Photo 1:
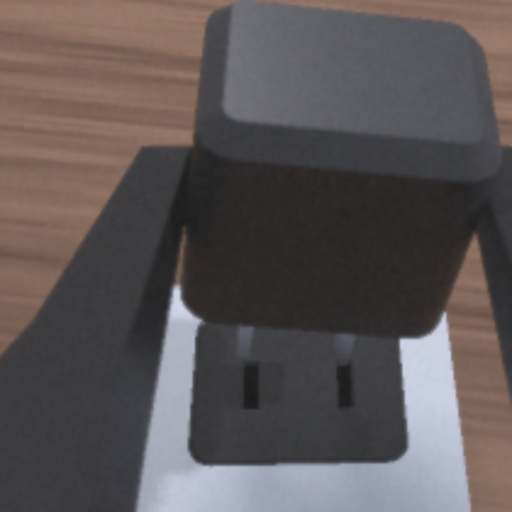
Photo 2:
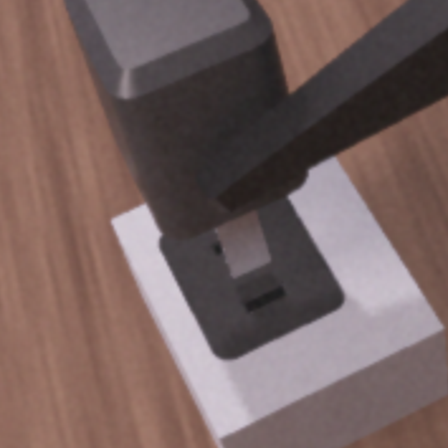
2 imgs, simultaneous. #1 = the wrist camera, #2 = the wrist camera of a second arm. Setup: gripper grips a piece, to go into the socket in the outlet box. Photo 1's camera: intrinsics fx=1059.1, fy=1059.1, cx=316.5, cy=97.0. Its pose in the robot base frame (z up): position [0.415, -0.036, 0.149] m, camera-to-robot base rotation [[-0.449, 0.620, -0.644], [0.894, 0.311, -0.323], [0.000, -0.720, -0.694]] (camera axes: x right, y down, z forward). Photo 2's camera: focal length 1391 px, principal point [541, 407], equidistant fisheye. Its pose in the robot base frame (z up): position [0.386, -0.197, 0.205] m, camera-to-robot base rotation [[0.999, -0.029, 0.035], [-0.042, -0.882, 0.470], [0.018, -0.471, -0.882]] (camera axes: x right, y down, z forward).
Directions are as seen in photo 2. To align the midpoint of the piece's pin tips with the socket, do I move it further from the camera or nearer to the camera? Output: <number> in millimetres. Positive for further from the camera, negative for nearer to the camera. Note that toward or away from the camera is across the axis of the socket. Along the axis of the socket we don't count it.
0.8
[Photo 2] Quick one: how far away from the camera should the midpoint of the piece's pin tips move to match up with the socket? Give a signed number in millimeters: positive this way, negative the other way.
0.8
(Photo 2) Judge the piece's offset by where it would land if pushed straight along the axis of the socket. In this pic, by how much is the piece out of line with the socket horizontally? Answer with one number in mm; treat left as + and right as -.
+0.7 mm
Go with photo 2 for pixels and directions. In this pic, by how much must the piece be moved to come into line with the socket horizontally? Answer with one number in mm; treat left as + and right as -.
-0.7 mm
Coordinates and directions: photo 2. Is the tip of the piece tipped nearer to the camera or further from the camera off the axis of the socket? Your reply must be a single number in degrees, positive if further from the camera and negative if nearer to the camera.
-8
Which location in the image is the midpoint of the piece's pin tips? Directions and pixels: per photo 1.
[292, 342]
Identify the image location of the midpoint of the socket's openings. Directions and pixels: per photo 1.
[297, 384]
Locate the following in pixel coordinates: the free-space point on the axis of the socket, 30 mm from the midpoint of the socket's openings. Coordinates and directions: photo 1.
[294, 246]
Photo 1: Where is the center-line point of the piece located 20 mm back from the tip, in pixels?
[313, 247]
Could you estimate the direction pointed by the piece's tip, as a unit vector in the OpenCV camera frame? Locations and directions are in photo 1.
[-0.14, 0.72, 0.68]
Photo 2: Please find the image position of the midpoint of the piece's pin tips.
[236, 242]
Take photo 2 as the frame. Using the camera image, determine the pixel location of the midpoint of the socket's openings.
[249, 268]
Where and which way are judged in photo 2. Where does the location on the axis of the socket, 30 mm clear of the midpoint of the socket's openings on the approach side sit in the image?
[216, 152]
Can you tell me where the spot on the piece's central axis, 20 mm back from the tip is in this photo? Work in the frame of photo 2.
[207, 150]
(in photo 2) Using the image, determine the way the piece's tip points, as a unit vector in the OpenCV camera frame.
[0.05, 0.57, 0.82]
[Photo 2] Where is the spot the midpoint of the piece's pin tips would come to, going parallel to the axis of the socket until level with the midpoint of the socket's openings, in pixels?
[246, 274]
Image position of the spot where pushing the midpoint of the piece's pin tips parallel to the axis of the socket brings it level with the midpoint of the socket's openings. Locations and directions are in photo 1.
[293, 379]
